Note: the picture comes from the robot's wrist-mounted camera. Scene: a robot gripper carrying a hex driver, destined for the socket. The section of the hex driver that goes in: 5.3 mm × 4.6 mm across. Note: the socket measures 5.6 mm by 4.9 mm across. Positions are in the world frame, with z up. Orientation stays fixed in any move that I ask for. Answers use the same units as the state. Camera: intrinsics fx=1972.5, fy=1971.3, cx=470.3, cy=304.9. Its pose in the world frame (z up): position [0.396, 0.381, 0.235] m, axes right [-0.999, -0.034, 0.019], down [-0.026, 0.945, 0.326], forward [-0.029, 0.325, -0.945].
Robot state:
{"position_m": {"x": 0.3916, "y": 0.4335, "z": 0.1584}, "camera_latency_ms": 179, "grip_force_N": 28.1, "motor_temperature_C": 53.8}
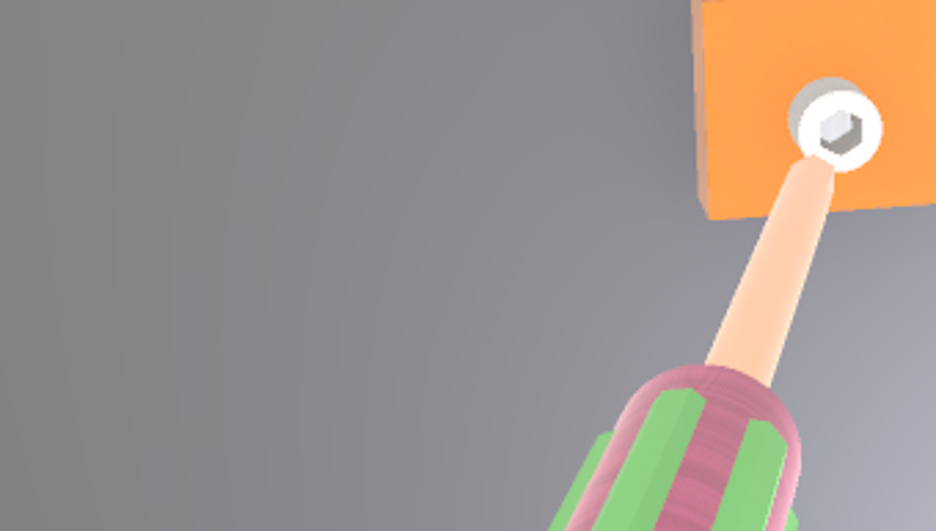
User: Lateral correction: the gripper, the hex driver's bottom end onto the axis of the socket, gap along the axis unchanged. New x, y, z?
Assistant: {"x": 0.3865, "y": 0.4314, "z": 0.1584}
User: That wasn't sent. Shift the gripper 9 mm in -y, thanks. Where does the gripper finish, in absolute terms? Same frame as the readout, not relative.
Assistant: {"x": 0.3916, "y": 0.4245, "z": 0.1584}
